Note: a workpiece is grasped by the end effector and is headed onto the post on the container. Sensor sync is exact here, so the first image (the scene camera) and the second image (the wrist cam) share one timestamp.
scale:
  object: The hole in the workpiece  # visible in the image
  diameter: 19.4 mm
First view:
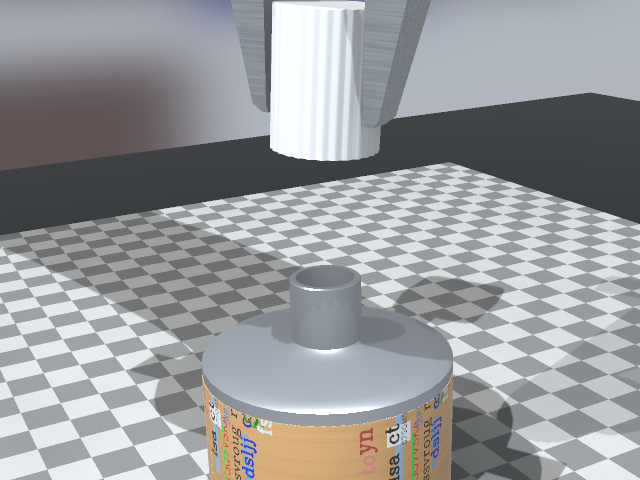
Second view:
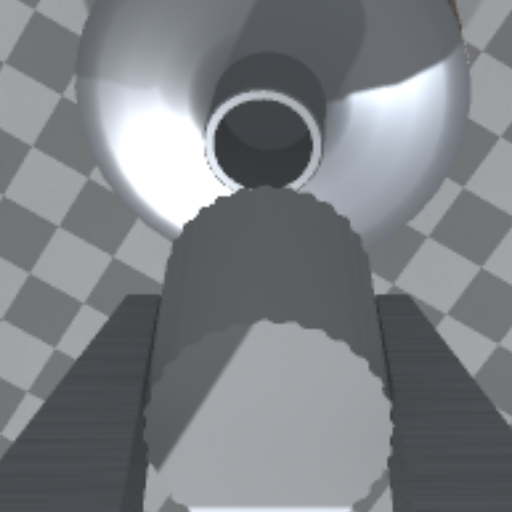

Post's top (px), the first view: (325, 276)
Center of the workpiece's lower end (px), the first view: (324, 147)
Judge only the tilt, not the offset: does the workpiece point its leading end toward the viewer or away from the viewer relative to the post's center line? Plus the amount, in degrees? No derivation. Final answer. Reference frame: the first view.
Away, 1°
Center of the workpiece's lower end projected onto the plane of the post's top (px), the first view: (328, 282)
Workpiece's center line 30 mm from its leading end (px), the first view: (329, 12)
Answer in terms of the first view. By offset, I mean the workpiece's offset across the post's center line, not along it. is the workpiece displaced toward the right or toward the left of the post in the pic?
toward the right
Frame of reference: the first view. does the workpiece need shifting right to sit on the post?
no
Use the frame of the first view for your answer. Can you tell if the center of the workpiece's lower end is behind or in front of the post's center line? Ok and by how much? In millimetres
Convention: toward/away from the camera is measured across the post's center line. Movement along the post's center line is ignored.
In front, 4 mm
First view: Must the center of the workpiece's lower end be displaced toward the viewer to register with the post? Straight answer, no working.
No
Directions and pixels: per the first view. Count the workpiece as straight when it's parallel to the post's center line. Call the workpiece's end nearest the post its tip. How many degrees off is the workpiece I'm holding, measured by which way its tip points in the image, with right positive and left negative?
-4°
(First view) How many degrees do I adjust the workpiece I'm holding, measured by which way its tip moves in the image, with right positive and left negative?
4°
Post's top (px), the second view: (262, 145)
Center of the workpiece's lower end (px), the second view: (268, 279)
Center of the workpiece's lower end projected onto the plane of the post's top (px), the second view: (282, 167)
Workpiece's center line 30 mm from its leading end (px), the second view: (268, 421)
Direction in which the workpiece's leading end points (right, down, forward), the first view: [-0.03, 0.94, 0.33]
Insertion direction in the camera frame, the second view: [0.06, -0.33, 0.94]
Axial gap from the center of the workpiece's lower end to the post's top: 33 mm
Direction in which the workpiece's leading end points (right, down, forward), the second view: [0.00, -0.31, 0.95]
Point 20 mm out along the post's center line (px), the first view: (322, 197)
